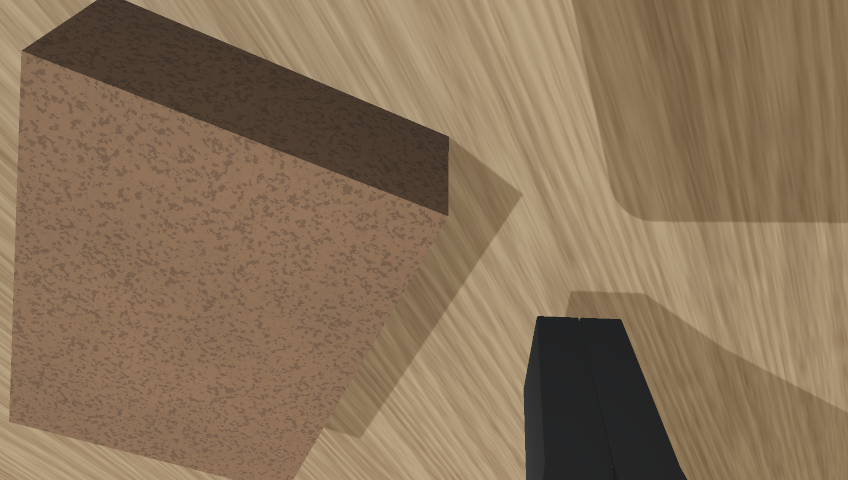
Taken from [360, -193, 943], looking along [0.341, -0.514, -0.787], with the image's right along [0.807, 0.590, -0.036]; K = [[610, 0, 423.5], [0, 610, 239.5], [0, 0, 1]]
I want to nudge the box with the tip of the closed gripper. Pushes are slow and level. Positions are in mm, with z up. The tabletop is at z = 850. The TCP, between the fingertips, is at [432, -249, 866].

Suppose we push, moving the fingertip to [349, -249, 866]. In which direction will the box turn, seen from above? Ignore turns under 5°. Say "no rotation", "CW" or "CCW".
CCW

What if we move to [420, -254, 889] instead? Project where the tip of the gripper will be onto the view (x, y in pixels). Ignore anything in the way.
[517, 455]
